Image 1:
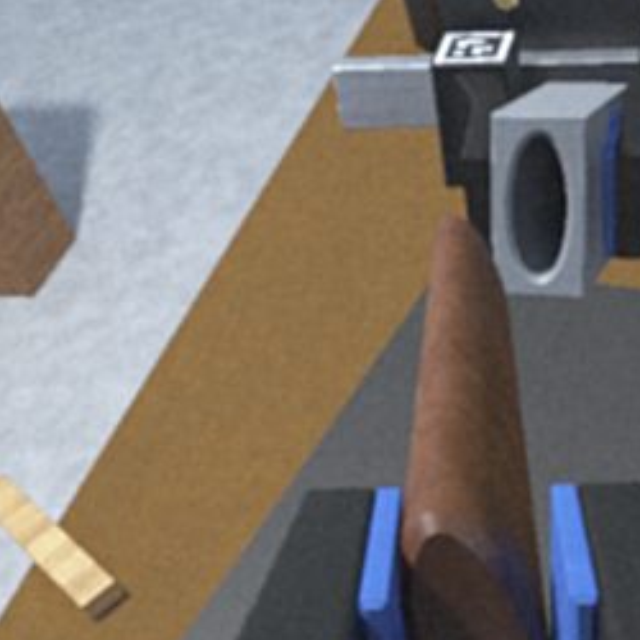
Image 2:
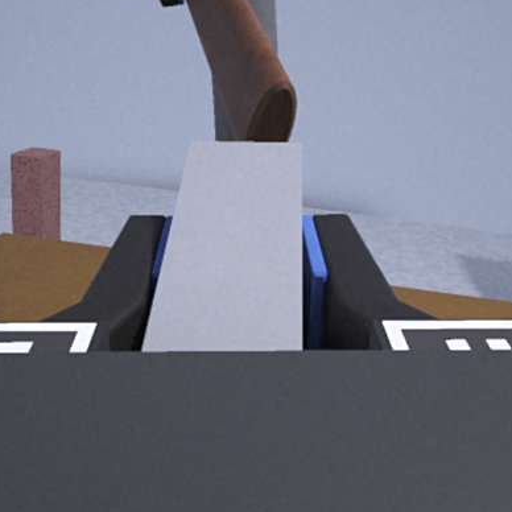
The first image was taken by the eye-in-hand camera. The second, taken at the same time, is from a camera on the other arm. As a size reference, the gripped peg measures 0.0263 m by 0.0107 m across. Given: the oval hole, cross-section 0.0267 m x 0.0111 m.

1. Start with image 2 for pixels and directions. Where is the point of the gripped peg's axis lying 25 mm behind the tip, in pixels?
[247, 82]
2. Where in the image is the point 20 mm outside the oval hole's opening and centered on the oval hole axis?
[254, 156]
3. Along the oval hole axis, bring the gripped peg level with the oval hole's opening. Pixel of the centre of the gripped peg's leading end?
[263, 245]
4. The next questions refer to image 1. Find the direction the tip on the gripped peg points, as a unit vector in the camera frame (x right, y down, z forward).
[-0.01, -0.45, 0.89]
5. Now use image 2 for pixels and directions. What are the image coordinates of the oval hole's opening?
[248, 220]
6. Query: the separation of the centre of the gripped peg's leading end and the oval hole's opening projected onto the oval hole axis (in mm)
37.5
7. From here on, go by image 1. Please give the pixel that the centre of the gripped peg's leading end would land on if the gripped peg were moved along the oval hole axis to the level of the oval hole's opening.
[524, 240]
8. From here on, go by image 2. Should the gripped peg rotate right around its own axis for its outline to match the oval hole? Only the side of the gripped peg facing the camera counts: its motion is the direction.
No
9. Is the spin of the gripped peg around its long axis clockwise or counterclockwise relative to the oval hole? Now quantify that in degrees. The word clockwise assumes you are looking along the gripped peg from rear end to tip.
16° counterclockwise
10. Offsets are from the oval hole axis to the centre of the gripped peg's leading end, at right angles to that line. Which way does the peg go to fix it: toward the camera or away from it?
Toward the camera, 5.8 mm.
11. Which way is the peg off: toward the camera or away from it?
Away from the camera, 5.8 mm.
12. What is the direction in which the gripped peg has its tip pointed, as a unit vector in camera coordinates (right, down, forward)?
[0.21, 0.69, -0.70]
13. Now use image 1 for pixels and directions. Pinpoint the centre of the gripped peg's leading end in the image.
[472, 292]
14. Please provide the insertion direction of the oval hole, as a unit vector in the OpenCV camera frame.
[0.26, -0.46, 0.85]
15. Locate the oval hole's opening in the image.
[538, 209]
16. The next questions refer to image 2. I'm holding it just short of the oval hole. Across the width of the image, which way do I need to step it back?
To the left.
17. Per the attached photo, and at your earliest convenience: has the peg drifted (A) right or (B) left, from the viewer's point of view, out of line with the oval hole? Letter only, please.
A
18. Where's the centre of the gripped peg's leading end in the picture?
[270, 135]
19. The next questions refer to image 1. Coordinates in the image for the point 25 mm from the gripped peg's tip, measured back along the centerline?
[473, 334]
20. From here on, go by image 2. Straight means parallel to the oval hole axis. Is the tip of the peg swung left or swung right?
It's swung right.
